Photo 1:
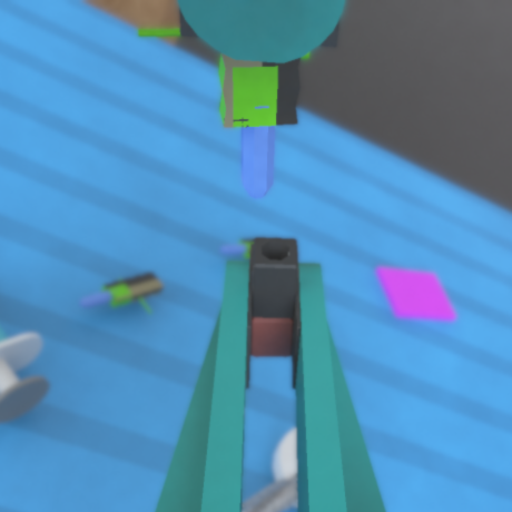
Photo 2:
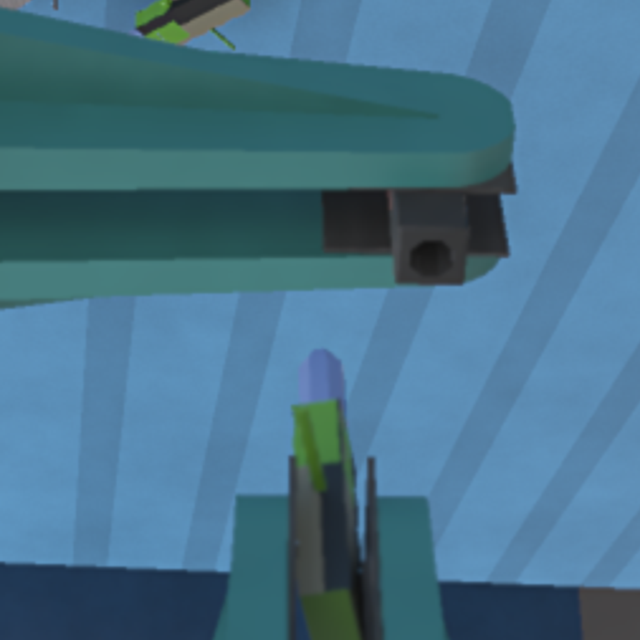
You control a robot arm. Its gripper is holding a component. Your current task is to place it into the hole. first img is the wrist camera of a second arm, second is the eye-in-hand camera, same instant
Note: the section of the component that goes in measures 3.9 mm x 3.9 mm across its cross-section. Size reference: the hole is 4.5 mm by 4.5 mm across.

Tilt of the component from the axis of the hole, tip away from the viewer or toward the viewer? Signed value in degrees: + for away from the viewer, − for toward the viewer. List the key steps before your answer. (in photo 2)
Tip at x=320, y=357
30 mm back along its center line: x=332, y=600
If it were straight, that would be at x=323, y=601
The difference has a component of 0.3 px toward the viewer
At about 8.85 px/mm, that's 0.3 / 8.85 = 0.0 mm
Its tail end leans asin(0.0 / 30) = 0° that way
=> 0

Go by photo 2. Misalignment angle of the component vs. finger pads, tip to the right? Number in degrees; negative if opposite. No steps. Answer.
-1

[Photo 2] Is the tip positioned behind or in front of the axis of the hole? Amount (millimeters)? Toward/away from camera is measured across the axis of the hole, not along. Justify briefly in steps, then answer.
Photo 2: tip at x=320, y=357, hole at x=431, y=258
Photo 1: tip at x=257, y=193, hole at x=275, y=250
Let g be the gap along the axis, d the offset away from photo 2's camera, and s the offset to the right in photo 2
s ≈ -11.0 mm
In photo 2 it looks 7.9 mm out along the axis: 0.58 g + 0.82 d + 0.05 s = 7.9
In photo 1 it looks -2.7 mm across the axis (right is positive): 0.99 d - 0.12 s = -2.7
Solving: g = 20.3 mm, d = -4.1 mm
=> 4.1 mm in front
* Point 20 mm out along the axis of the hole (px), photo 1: x=280, y=146
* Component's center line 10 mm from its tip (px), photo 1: x=258, y=126
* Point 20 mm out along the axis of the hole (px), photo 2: x=443, y=385
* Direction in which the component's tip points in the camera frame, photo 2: [-0.12, -0.71, 0.70]
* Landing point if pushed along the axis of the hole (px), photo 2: x=319, y=228
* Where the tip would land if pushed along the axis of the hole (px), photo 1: x=254, y=301
